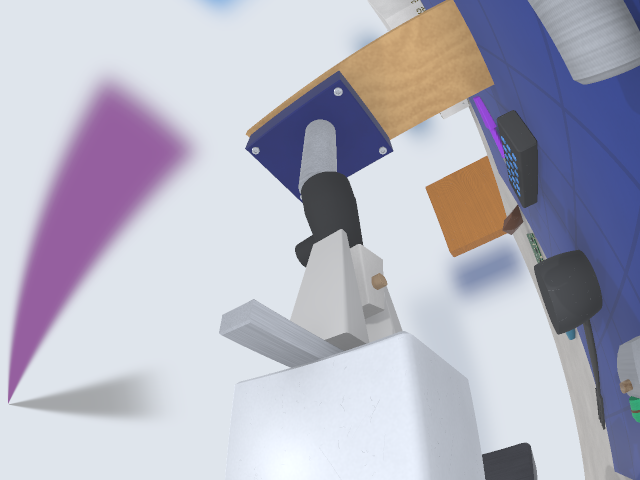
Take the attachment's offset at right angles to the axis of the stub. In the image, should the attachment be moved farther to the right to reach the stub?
No
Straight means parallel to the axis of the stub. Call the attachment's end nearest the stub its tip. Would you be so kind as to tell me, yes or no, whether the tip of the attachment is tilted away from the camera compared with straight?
No
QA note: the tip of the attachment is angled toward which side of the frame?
Left
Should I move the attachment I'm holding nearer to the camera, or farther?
I should move it farther.
